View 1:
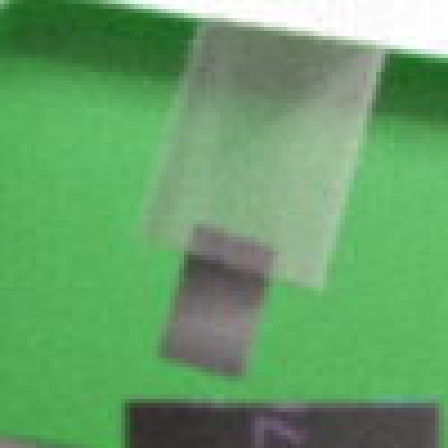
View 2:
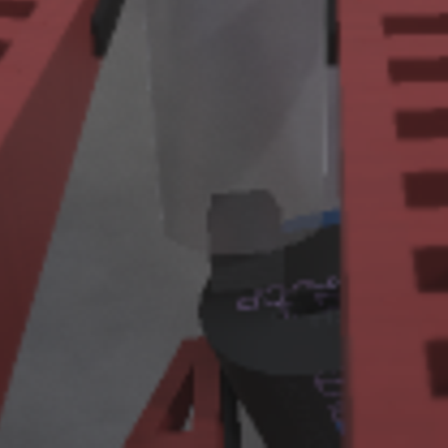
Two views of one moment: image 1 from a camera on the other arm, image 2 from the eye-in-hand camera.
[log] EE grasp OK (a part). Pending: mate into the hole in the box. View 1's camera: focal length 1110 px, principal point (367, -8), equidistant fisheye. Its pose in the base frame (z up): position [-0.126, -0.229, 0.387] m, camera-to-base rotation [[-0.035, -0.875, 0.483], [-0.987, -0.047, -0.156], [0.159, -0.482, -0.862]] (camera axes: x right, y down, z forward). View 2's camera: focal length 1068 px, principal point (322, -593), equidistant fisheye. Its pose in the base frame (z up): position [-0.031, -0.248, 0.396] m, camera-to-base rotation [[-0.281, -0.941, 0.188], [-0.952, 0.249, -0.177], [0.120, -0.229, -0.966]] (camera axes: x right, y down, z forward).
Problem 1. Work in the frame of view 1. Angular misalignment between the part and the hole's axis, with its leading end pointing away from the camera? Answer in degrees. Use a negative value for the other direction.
2.5
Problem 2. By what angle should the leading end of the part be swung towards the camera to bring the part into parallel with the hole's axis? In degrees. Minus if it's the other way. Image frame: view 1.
2.5
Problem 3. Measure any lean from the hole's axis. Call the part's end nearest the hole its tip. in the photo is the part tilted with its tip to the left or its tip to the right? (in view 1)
left
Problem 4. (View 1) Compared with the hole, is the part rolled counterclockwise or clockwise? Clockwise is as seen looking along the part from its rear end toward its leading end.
Counterclockwise
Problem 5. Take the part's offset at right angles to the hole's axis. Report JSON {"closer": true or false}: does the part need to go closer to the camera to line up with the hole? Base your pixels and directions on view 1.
{"closer": true}
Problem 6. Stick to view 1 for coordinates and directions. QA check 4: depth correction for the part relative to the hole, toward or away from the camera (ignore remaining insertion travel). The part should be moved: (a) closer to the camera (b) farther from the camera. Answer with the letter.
a
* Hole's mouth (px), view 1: (268, 403)
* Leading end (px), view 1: (197, 369)
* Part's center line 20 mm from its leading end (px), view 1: (252, 177)
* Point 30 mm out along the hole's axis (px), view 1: (271, 99)
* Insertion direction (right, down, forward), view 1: [0.01, 0.94, -0.34]
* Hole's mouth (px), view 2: (311, 300)
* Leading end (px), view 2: (245, 279)
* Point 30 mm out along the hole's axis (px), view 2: (237, 123)
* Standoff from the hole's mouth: 3.2 mm
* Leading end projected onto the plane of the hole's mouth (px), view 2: (253, 295)
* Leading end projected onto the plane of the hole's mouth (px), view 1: (197, 401)
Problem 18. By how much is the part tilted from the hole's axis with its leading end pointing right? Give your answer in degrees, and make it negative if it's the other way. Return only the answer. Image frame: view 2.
-14.3
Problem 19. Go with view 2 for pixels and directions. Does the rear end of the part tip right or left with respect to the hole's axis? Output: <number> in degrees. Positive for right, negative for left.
14.3
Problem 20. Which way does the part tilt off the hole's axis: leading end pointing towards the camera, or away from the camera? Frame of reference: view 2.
Away
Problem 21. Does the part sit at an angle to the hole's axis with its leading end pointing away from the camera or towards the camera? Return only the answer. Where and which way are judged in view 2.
Away
